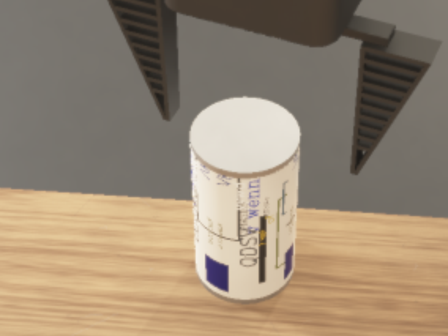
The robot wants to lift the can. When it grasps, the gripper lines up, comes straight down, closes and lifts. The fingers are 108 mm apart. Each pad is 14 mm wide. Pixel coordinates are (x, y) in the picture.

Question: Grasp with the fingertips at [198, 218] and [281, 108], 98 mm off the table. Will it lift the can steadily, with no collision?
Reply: Yes.
